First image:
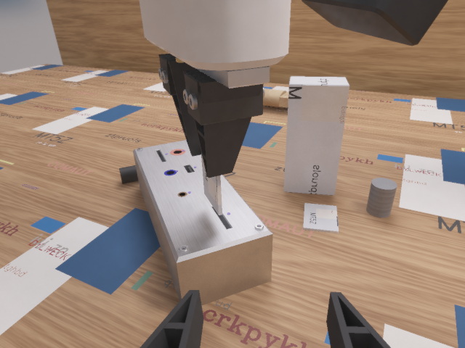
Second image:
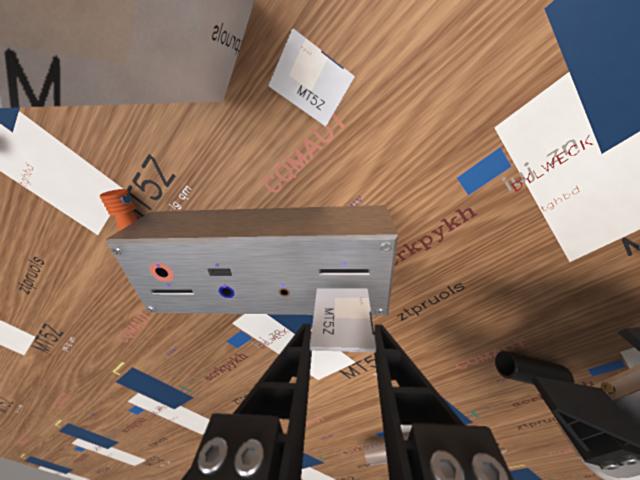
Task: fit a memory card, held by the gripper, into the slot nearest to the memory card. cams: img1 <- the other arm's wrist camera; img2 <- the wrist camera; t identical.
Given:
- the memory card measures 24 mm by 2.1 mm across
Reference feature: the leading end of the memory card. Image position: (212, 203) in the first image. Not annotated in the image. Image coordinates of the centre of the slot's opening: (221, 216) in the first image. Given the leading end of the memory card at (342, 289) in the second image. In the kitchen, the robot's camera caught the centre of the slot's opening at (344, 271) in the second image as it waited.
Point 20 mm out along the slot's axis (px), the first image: (219, 186)
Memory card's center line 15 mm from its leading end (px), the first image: (211, 180)
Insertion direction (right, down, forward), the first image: [0.03, 0.88, 0.48]
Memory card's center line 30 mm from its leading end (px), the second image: (342, 345)
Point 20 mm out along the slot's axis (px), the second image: (345, 300)
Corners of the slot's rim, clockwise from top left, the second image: (319, 269), (369, 269), (368, 273), (320, 273)
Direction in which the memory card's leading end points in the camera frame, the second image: [0.07, -0.51, 0.86]
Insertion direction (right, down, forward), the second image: [0.07, -0.51, 0.86]
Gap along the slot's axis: 8.7 mm
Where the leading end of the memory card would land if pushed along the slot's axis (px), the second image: (341, 278)
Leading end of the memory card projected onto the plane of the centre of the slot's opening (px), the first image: (213, 216)

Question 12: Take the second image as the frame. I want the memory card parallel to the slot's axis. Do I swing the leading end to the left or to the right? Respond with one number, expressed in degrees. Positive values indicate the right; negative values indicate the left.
-0.2

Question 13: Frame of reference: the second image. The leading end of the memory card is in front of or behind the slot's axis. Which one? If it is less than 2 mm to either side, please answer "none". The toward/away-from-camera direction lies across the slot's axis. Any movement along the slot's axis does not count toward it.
Behind

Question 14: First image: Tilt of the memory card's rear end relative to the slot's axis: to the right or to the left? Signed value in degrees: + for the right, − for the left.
0.0
